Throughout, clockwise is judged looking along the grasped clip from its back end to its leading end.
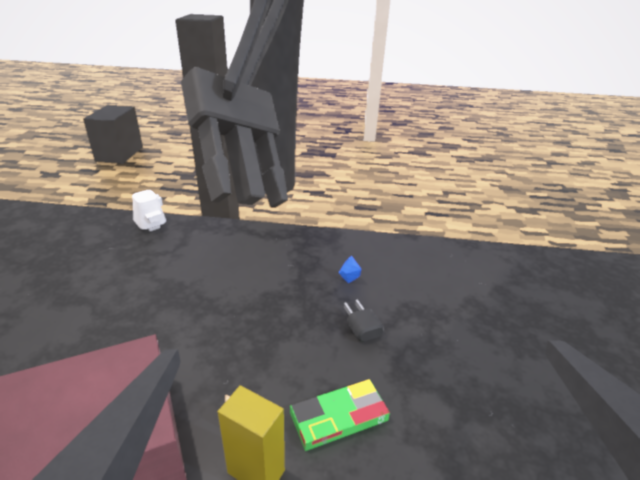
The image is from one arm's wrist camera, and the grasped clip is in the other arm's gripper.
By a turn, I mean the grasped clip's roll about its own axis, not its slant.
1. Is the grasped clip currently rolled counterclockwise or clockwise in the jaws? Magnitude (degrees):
counterclockwise, 32 deg
